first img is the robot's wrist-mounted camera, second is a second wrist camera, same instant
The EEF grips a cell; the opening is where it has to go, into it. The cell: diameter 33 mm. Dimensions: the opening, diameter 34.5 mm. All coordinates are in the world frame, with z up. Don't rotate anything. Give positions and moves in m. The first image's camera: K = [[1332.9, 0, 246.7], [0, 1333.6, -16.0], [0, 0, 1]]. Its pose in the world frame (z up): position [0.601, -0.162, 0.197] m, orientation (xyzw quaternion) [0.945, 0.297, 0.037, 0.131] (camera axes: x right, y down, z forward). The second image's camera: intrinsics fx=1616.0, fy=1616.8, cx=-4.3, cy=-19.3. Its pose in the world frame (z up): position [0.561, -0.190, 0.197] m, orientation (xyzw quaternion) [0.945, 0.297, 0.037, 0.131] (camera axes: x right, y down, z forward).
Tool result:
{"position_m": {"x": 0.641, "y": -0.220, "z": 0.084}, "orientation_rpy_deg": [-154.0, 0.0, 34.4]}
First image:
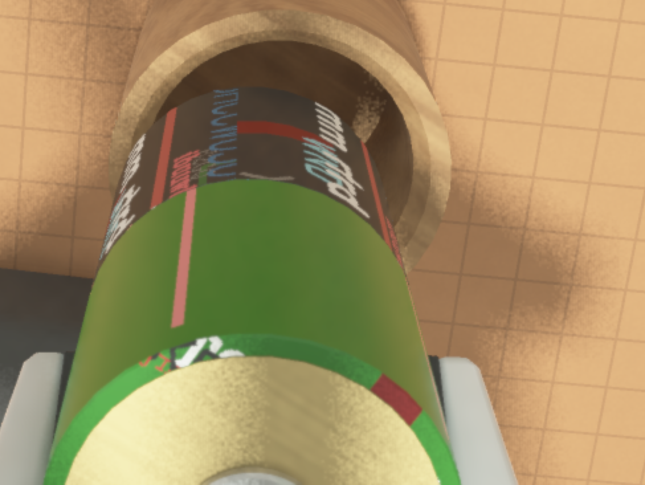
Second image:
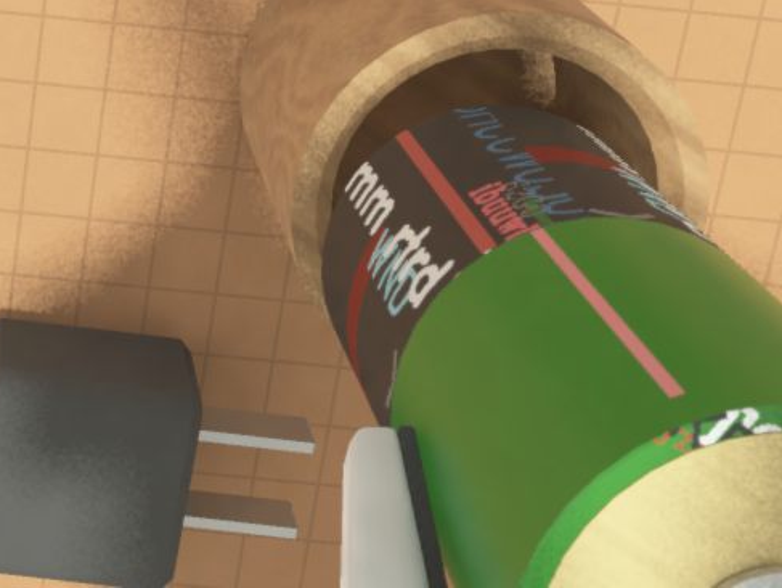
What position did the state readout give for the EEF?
{"x": 0.641, "y": -0.220, "z": 0.084}

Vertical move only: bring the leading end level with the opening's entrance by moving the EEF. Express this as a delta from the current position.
{"x": 0.000, "y": 0.000, "z": -0.008}

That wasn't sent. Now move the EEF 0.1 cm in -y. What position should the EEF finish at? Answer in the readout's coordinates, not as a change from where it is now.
{"x": 0.641, "y": -0.221, "z": 0.084}
